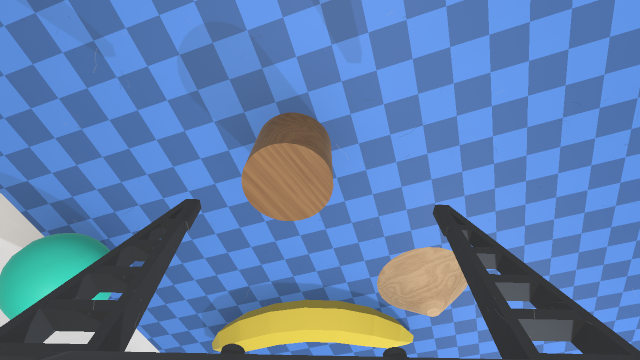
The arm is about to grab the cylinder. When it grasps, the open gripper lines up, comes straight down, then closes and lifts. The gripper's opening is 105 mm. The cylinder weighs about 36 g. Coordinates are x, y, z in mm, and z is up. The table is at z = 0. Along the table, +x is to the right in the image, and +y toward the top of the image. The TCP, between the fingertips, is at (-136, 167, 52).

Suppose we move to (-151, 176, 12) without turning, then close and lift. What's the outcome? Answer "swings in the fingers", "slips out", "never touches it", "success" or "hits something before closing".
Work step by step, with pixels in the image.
Open fingertips: (194, 147) and (386, 152)
Their height above the table: 12 mm
Way in: clear.
The fingers overlap it by 29 mm from their tips.
Width at the pads: 42 mm
Once gripped, the pads press on it about 5° from head-on.
Weight: about 36 g
Center of mass: (291, 164), 4 mm horizontally from the middle of where it's gripped
The pads can hold that.
Answer: success
